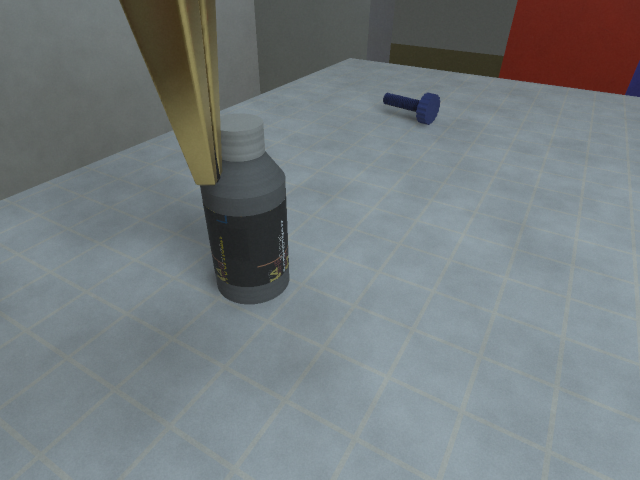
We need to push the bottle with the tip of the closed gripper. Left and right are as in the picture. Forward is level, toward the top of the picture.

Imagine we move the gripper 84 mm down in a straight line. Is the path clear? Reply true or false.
false
